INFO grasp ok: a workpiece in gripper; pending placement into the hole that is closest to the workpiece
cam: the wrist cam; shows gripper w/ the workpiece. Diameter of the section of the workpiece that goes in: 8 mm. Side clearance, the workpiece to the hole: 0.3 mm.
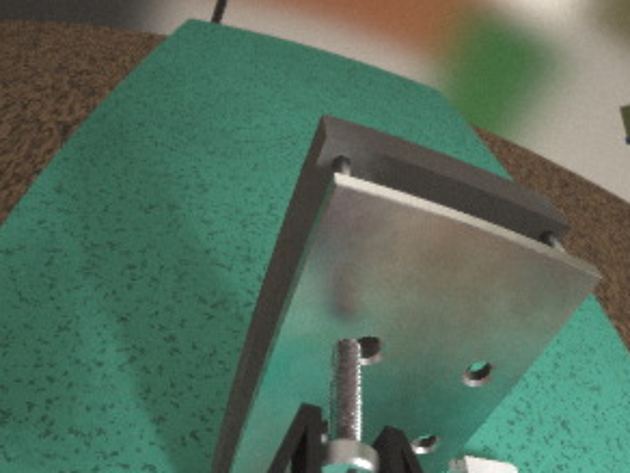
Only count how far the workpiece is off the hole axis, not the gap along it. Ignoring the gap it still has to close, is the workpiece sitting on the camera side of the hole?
Yes

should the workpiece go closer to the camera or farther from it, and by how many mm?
farther from the camera, 9 mm

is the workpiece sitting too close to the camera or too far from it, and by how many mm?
too close to the camera, 9 mm

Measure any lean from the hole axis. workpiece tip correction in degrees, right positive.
-5.9

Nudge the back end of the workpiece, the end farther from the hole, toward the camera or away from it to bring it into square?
Away from it

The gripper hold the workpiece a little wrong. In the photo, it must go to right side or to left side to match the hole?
Right side

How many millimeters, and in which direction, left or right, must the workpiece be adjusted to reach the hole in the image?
5 mm, right

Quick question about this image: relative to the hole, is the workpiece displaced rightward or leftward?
It's displaced leftward.
